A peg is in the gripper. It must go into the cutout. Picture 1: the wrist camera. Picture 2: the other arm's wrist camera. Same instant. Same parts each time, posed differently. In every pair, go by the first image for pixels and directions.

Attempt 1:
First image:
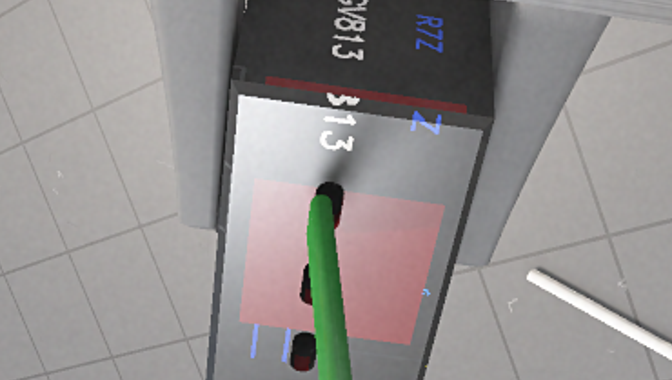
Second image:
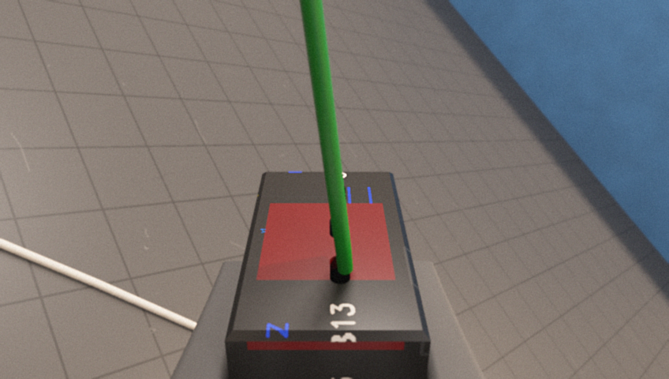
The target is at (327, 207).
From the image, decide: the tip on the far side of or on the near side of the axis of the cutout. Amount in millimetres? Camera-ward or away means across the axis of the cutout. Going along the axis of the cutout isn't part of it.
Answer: far side, 1.3 mm

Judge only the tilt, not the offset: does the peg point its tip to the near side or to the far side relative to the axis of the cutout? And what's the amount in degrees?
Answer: far side, 6°

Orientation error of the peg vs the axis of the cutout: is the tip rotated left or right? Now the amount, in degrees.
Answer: left, 7°
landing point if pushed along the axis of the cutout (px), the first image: (319, 213)

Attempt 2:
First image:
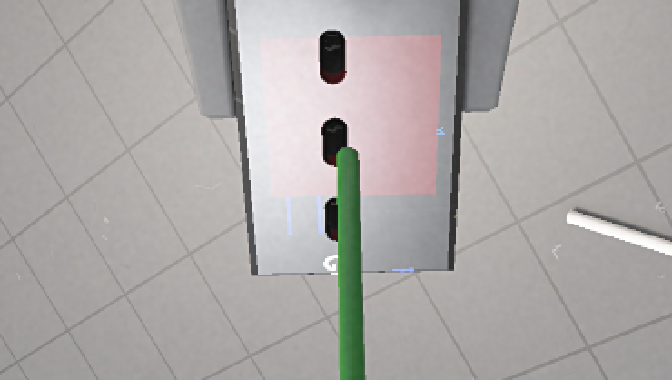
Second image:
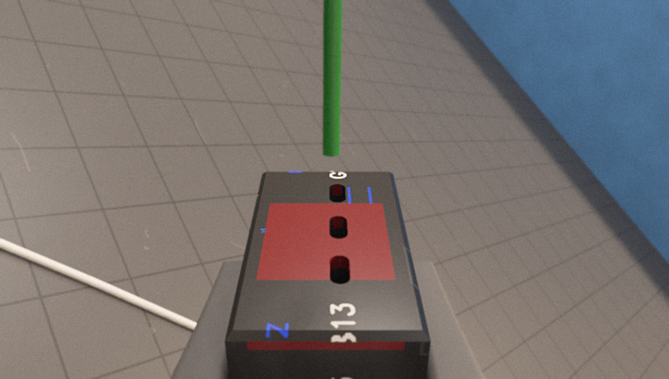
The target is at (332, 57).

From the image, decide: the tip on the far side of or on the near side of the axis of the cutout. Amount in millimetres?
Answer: far side, 3.3 mm

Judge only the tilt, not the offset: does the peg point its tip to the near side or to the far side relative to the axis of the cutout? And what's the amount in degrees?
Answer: near side, 6°

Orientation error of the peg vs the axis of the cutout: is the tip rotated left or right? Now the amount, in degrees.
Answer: 0°
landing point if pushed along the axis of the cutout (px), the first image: (345, 76)

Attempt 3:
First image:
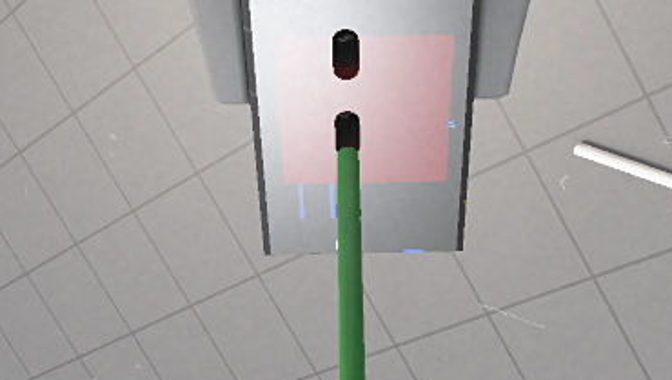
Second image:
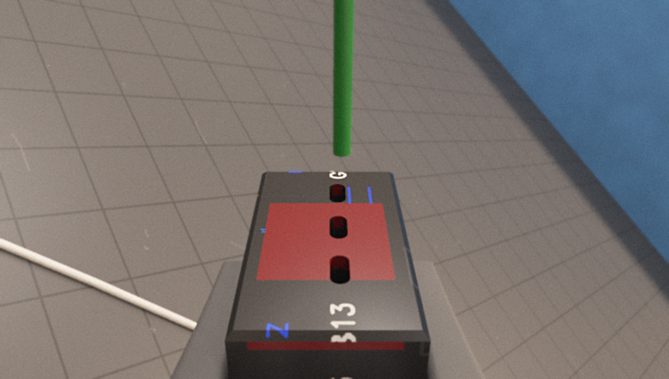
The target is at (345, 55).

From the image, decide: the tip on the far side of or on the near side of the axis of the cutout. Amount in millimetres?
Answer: 0.0 mm

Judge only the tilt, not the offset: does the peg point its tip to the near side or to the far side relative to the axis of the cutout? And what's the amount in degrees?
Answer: 0°

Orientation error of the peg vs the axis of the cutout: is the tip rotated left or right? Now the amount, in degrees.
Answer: 0°
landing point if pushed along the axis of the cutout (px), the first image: (345, 55)

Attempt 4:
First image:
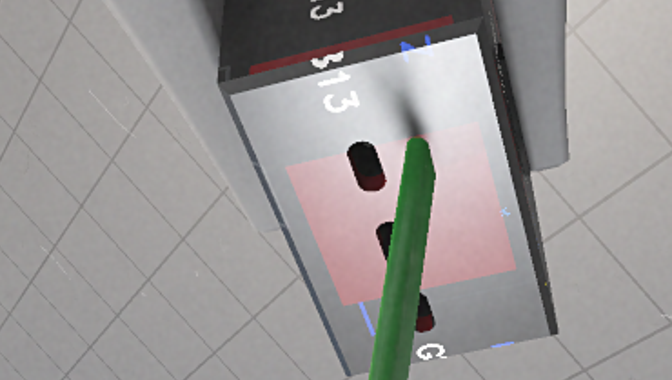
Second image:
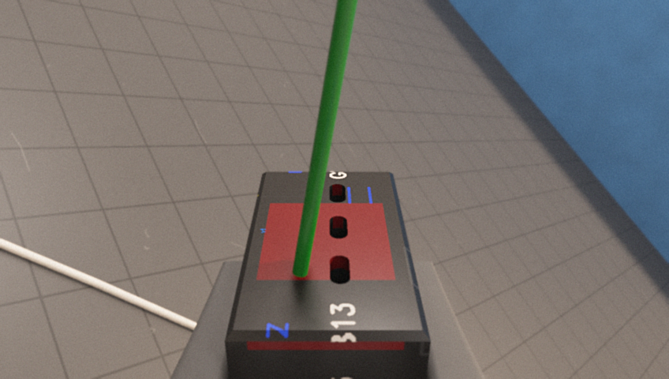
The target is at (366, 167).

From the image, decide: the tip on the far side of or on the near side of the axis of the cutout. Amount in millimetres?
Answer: near side, 1.7 mm

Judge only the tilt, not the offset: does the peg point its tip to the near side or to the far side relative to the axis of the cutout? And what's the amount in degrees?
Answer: near side, 2°

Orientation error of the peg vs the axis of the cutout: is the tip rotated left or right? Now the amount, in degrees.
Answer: right, 9°
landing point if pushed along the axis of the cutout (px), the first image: (420, 153)
